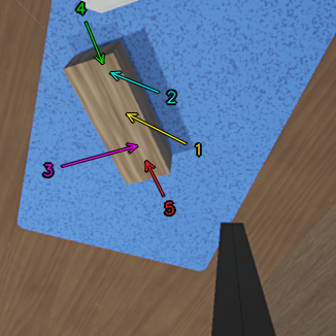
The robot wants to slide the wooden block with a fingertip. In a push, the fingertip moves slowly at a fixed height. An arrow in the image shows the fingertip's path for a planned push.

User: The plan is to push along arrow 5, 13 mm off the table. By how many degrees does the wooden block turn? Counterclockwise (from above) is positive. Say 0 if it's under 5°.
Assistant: 0
